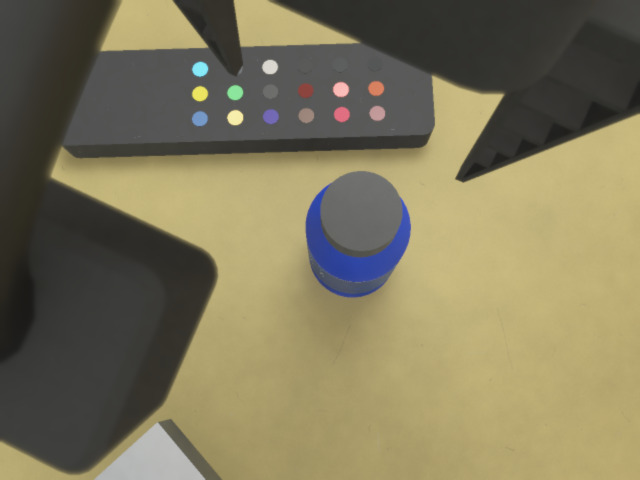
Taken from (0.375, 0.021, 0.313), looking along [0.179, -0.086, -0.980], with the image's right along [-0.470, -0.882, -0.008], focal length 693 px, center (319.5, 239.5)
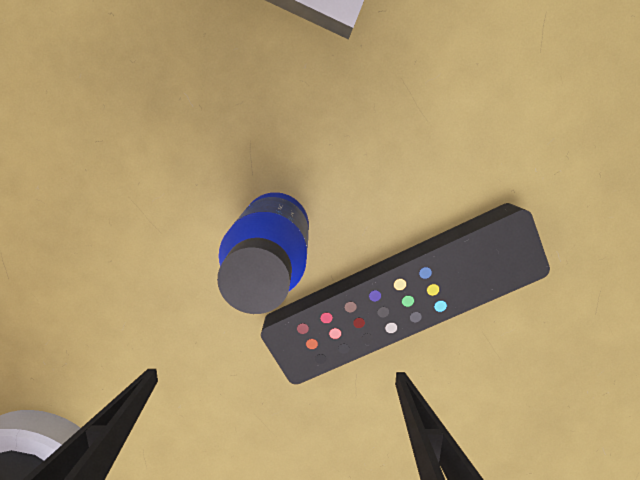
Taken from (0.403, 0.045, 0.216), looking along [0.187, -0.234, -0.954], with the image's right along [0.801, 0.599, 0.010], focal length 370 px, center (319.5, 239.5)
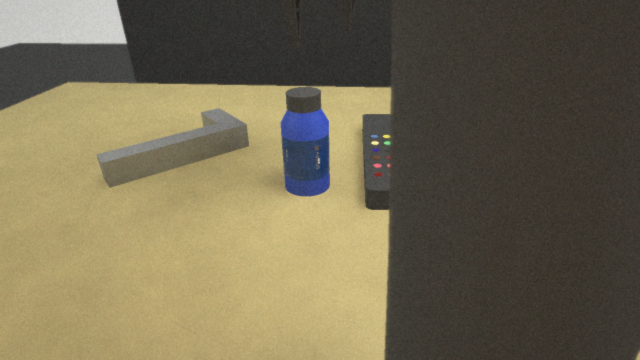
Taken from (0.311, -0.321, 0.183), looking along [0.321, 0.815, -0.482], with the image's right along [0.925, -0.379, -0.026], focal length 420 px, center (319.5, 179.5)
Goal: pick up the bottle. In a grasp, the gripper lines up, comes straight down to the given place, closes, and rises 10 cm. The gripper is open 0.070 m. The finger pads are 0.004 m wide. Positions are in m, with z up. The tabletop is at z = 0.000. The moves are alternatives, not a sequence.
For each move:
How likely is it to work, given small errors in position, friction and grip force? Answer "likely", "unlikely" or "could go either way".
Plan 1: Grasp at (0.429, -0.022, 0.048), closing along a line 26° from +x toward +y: could go either way
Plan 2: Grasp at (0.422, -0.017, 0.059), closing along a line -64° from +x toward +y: likely
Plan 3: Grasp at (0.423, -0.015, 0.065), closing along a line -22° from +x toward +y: likely
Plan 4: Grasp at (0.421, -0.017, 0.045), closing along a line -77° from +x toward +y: likely
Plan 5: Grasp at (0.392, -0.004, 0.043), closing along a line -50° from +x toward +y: unlikely
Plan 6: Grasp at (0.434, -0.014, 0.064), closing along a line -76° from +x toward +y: unlikely
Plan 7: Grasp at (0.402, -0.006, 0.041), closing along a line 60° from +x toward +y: unlikely
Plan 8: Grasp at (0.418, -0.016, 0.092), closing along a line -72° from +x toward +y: unlikely
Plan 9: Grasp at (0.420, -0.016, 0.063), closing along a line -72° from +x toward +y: likely
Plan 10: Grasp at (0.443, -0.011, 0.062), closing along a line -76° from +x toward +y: unlikely
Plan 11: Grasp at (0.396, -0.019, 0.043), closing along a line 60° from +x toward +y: unlikely
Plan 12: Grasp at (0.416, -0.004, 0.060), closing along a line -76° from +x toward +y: likely
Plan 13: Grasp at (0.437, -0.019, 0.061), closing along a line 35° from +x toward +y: unlikely
